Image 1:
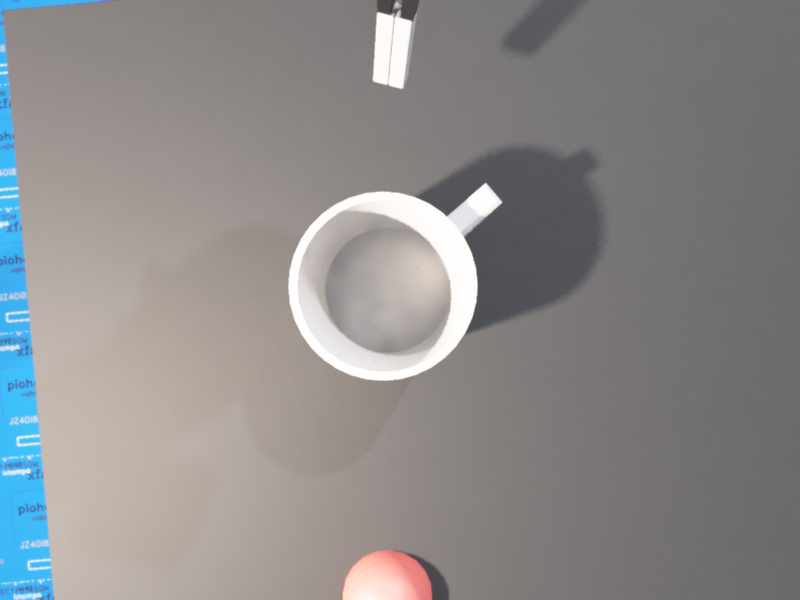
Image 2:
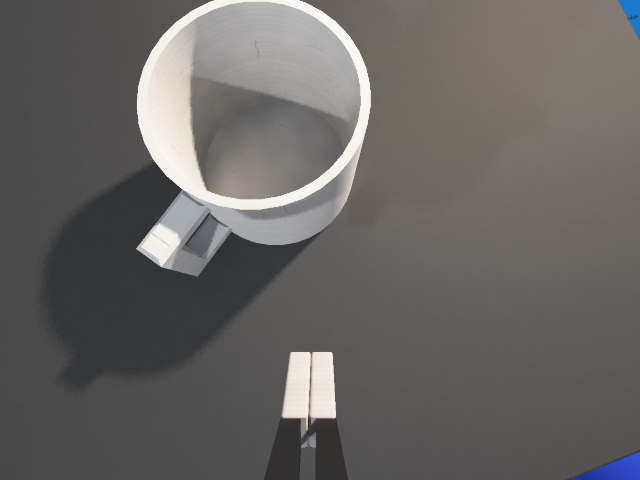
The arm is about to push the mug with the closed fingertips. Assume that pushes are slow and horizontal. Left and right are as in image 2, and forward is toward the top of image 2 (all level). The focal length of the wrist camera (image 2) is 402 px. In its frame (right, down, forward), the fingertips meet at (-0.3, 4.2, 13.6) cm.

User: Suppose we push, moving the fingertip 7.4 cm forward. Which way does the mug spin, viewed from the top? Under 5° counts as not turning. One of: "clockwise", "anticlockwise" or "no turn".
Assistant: anticlockwise

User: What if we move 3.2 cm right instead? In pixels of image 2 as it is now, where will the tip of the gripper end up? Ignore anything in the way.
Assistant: (405, 364)

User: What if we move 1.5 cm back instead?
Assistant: (310, 412)

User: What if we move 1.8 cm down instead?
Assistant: (312, 358)

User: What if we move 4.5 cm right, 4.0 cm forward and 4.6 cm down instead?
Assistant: (409, 262)
